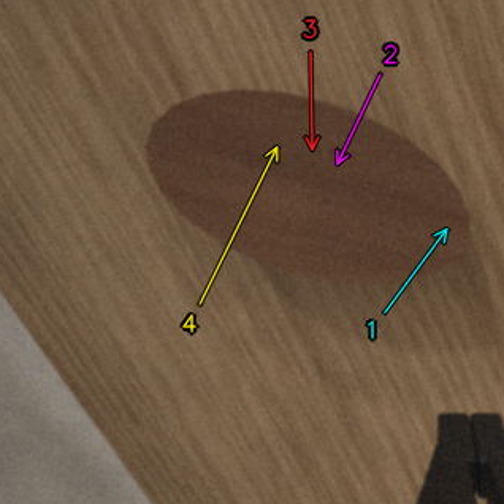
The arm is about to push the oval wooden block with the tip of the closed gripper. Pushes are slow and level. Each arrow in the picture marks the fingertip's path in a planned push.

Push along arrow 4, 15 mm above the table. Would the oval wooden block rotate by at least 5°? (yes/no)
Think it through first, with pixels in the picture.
The push goes from (199, 304) to (277, 147).
In the picture, it goes mostly up.
The center of mass is at (321, 192).
The push's line passes left of the center of mass.
Pushing up, left of the center of mass, turns it clockwise.
Answer: yes
